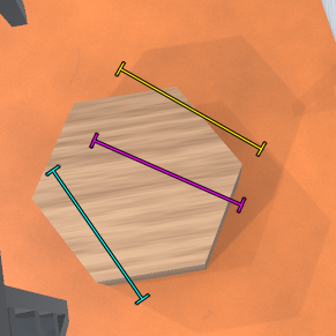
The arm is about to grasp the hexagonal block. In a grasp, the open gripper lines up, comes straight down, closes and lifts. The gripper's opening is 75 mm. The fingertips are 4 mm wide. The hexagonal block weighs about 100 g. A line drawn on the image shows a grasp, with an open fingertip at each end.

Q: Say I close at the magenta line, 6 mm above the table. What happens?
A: A finger hits the hexagonal block on the way in.
